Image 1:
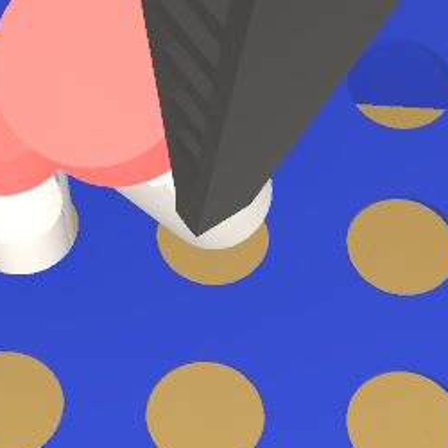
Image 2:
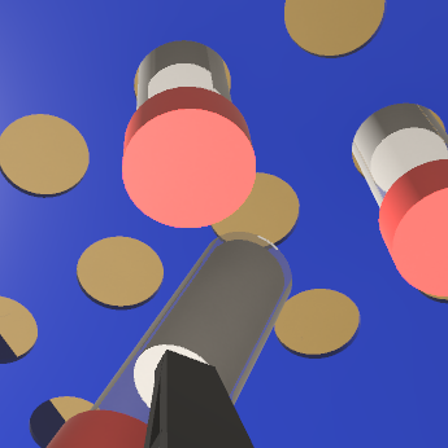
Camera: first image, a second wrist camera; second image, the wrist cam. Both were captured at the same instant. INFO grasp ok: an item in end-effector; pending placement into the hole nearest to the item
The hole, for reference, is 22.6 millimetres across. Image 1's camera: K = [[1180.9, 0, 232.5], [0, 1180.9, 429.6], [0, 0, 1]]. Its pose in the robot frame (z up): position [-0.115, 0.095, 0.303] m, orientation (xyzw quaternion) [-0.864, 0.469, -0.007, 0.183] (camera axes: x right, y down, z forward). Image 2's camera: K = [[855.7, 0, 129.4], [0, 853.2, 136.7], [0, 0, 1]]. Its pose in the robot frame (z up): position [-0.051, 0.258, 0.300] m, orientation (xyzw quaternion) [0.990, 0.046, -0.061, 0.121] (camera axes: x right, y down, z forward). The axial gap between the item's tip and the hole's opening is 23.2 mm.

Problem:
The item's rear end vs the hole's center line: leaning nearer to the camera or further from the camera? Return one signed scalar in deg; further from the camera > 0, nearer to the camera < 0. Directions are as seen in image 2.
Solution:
-7

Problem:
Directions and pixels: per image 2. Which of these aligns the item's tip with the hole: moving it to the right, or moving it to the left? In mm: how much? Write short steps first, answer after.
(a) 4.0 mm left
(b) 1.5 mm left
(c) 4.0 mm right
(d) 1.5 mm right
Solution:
Tip at (247, 271), hole at (254, 213)
Gap along the axis ≈ 23.2 mm
Pushed straight in, it lands at (238, 219)
Its miss has a component of 16.4 px to the left
Scale that way ≈ 4.06 px/mm
Offset = 16.4 / 4.06 = 4.0 mm
So: c

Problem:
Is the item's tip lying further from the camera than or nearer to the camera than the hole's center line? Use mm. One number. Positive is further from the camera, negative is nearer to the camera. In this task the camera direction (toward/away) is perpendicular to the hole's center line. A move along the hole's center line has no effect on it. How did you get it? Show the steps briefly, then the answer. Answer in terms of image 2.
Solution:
Image 2: tip at (247, 271), hole at (254, 213)
Image 1: tip at (215, 192), hole at (213, 233)
Let g be the gap along the axis, d the offset away from image 2's camera, and s the offset to the right in image 2
s ≈ -4.0 mm
In image 2 it looks 12.4 mm out along the axis: 0.5 g + 0.86 d + 0.02 s = 12.4
In image 1 it looks 7.3 mm out along the axis: 0.47 g - 0.22 d + 0.85 s = 7.3
Solving: g = 23.2 mm, d = 1.0 mm
So: 1.0

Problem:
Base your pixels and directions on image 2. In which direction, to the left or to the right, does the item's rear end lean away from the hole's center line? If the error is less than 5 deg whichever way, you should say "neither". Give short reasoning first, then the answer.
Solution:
Tip at (247, 271)
50 mm back along its center line: (163, 410)
If it were straight, that would be at (276, 434)
The difference has a component of 107.1 px to the left
At about 5.79 px/mm, that's 107.1 / 5.79 = 18.5 mm
Its rear end leans asin(18.5 / 50) = 22° that way, so its tip points to the right
So: Left
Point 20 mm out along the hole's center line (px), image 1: (217, 181)
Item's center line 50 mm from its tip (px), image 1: (150, 121)
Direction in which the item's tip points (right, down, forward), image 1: [0.17, 0.00, 0.99]
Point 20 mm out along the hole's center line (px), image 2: (263, 256)
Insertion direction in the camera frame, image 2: [0.03, -0.41, 0.91]
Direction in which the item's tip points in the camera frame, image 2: [0.41, -0.36, 0.84]
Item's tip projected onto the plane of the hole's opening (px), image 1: (211, 252)
